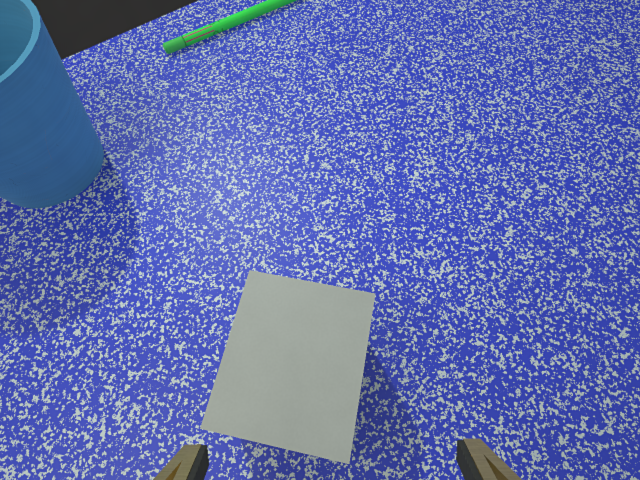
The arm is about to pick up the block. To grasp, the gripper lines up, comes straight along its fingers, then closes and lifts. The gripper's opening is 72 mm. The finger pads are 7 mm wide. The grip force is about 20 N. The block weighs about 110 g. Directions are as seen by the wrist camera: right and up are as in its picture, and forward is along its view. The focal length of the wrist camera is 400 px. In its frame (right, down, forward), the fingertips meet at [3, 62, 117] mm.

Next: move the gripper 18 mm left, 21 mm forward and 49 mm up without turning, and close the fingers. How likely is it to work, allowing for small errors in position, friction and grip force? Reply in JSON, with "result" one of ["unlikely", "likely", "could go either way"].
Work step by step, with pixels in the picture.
Open fingertips: [173, 280] and [382, 274]
Their height above the table: 57 mm
Way in: clear.
The fingers overlap it by 1 mm from their tips.
They meet a corner or a slope.
That's too steep for friction to hold.
Answer: {"result": "unlikely"}

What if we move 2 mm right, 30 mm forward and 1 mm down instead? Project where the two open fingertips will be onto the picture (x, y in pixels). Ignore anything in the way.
[237, 413] and [434, 408]

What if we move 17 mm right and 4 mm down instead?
[267, 466] and [515, 461]

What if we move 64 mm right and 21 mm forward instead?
[410, 421] and [621, 416]

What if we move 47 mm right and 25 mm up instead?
[369, 367] and [618, 361]

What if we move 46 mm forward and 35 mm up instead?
[240, 307] and [417, 303]
